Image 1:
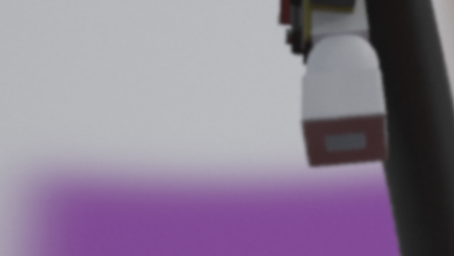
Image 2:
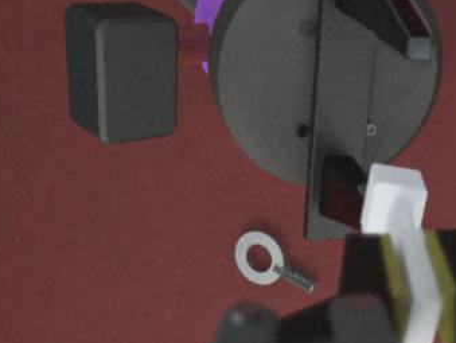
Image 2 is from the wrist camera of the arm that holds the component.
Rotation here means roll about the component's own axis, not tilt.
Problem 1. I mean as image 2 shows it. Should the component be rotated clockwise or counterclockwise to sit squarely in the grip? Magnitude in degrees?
Counterclockwise, 12°
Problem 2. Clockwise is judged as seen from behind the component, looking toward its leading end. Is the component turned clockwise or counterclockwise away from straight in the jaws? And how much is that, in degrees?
Clockwise, 12°
